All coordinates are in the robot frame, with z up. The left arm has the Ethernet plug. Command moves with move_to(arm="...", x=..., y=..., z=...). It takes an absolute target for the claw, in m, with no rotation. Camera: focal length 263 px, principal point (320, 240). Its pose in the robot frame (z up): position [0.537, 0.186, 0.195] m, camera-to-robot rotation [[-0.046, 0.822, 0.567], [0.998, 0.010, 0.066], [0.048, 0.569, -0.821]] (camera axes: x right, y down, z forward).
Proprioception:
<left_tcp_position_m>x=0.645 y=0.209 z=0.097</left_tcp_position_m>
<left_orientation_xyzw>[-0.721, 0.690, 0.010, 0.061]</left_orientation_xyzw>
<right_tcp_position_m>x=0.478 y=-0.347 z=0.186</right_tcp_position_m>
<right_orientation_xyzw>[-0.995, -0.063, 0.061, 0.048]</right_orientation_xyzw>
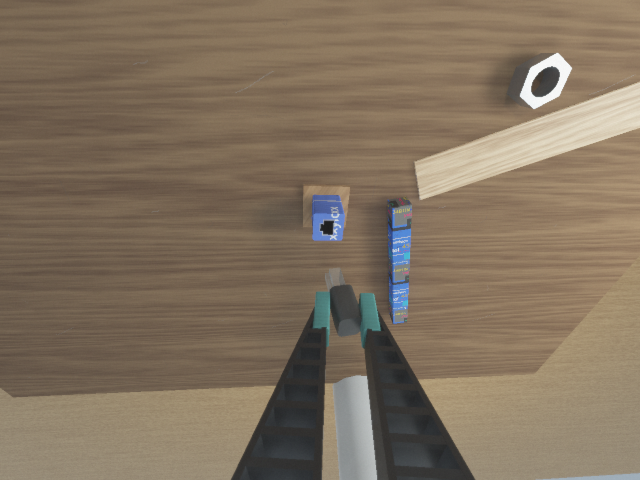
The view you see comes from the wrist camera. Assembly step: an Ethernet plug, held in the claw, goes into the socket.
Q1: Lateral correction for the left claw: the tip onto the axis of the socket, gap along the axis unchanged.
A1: move_to(arm="left", x=0.639, y=0.208, z=0.097)

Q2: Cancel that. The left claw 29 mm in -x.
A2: move_to(arm="left", x=0.616, y=0.209, z=0.097)

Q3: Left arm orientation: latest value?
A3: [-0.721, 0.690, 0.010, 0.061]
